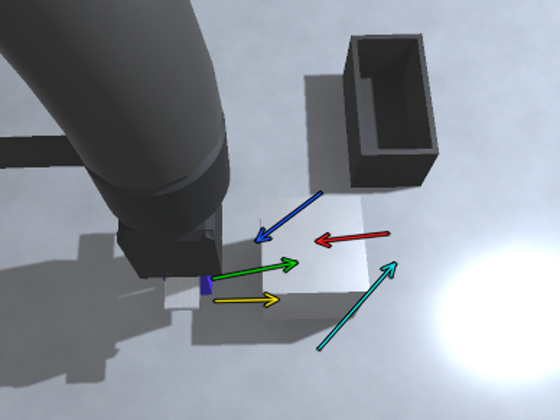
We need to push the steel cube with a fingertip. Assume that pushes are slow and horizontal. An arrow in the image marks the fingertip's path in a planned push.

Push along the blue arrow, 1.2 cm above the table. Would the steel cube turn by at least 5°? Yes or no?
Yes
